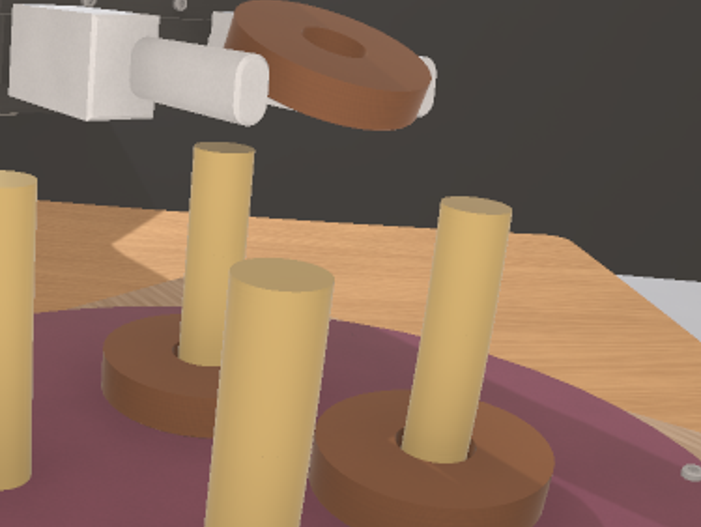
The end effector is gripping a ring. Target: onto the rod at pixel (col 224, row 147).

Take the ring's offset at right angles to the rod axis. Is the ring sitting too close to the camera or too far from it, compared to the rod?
Too far
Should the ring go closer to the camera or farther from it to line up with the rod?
Closer
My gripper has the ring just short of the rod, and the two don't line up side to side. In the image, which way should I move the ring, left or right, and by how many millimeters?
Left, 20.9 mm
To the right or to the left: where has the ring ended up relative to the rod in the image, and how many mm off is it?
To the right, 20.9 mm
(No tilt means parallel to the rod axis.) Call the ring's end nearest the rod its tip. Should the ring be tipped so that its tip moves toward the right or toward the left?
Its tip should move toward the right.
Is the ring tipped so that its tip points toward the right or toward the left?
Its tip points toward the left.
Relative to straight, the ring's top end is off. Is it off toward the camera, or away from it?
toward
